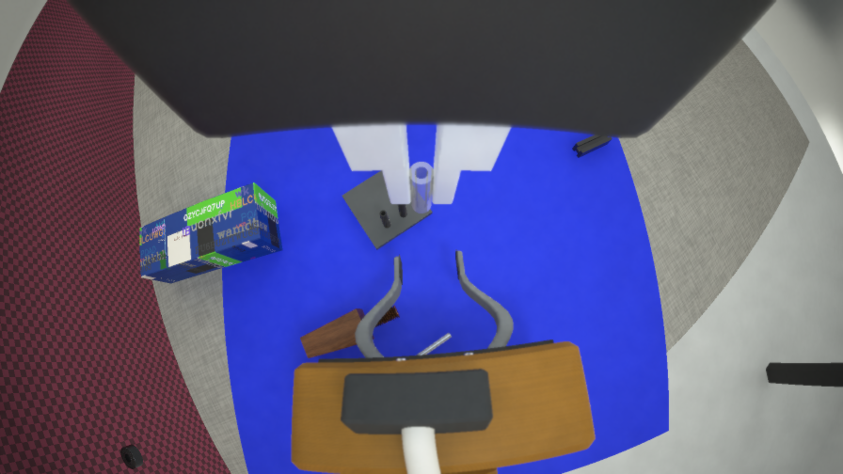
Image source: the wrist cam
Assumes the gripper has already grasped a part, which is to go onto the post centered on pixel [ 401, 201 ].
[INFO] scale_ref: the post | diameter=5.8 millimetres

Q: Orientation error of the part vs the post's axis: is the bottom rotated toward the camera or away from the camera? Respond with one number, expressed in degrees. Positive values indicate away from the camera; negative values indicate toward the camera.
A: 0
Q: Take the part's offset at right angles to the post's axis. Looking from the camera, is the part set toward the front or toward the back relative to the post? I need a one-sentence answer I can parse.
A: It is set toward the front.
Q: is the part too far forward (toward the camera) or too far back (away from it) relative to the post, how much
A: too far forward, 11.7 mm
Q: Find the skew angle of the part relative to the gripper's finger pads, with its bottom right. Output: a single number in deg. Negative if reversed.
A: 0
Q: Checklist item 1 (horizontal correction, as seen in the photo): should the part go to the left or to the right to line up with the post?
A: Left
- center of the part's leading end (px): (421, 204)
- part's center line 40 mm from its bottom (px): (421, 176)
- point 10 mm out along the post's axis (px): (400, 196)
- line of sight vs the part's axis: 19°
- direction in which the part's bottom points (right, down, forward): [0.00, 0.24, 0.97]
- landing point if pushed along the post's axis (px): (421, 216)
